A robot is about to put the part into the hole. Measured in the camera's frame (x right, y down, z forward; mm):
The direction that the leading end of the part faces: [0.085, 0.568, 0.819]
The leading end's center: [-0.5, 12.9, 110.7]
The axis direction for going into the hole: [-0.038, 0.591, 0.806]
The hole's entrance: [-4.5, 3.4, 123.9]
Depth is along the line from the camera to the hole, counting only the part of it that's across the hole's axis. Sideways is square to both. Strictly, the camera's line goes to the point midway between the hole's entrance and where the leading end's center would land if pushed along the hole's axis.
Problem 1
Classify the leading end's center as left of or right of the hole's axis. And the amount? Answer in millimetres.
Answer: Right, 4.1 mm
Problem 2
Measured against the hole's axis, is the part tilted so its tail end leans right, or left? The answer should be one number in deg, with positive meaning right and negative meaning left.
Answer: -7
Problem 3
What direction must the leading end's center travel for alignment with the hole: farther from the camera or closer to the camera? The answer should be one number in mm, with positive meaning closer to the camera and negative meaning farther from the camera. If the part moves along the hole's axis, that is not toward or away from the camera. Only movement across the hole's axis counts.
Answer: -15.4
